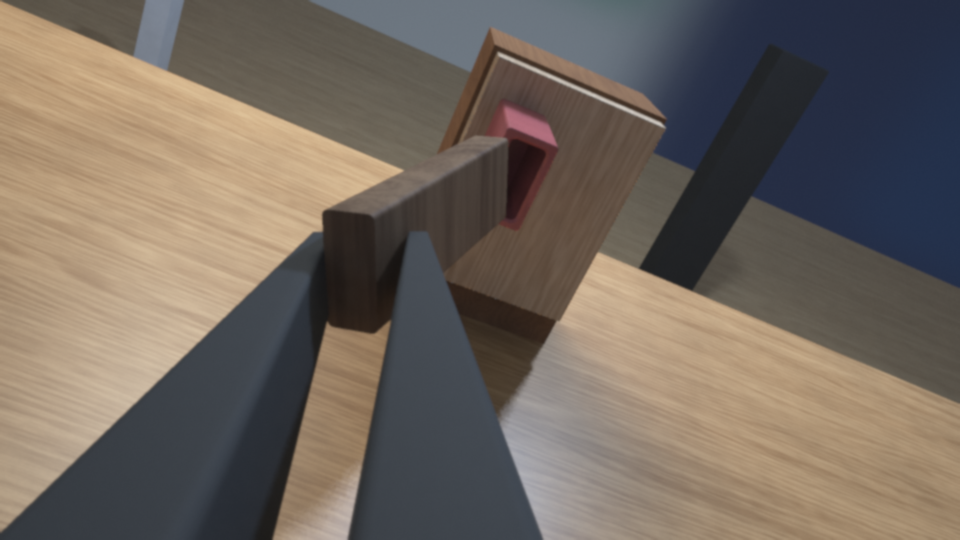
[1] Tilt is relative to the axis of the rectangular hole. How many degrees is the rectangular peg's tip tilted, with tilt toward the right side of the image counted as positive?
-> 19°
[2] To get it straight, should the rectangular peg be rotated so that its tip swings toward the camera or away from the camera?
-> Toward the camera
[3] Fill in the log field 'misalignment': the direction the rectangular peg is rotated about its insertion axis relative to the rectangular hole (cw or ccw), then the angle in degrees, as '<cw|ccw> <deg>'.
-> ccw 23
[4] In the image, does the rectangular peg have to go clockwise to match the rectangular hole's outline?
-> Yes.
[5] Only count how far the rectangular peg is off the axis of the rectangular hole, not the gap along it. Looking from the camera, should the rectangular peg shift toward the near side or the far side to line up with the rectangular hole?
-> Far side
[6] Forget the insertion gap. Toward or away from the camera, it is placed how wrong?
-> Too much toward the camera
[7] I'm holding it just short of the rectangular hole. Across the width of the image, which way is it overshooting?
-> To the left.
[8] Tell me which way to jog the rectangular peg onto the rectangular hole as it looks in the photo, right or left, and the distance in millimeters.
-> Right, 8 millimeters
